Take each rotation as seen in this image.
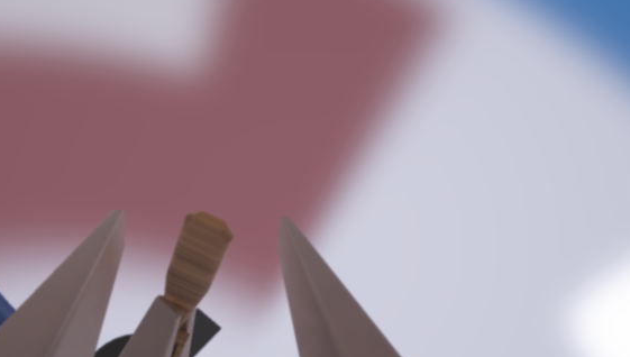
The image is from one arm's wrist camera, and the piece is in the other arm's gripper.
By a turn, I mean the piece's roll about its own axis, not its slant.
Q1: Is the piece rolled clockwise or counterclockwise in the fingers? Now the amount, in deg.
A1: counterclockwise, 18.4 degrees
